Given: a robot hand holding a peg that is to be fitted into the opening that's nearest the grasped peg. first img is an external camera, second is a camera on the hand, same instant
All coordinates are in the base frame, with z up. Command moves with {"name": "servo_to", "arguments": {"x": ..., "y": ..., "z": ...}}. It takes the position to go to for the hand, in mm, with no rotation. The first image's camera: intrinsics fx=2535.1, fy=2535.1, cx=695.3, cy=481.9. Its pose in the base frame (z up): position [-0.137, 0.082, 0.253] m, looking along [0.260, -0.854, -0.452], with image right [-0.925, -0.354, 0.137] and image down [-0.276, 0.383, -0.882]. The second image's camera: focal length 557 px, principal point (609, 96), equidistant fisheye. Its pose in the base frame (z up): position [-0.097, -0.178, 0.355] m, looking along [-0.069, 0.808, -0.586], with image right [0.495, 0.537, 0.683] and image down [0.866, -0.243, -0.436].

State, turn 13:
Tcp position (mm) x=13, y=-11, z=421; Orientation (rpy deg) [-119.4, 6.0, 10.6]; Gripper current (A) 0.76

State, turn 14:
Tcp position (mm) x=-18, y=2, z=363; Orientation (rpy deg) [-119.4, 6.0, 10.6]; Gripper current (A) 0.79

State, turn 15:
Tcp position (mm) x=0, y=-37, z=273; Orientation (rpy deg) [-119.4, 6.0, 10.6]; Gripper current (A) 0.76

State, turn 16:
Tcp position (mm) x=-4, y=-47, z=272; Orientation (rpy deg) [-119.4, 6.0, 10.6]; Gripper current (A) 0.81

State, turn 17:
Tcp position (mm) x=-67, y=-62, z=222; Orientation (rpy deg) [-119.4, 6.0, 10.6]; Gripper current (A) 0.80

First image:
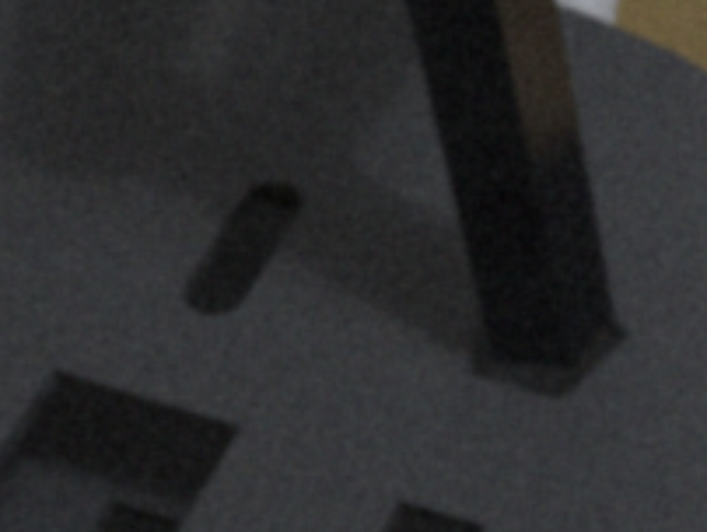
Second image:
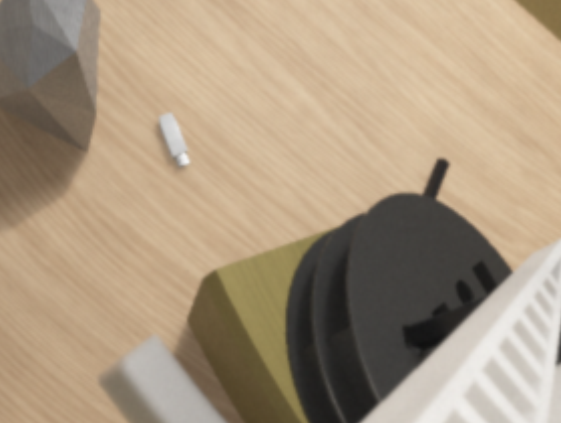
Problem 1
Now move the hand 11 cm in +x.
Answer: {"name": "servo_to", "arguments": {"x": 43, "y": -62, "z": 222}}
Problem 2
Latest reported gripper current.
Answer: 0.80 A
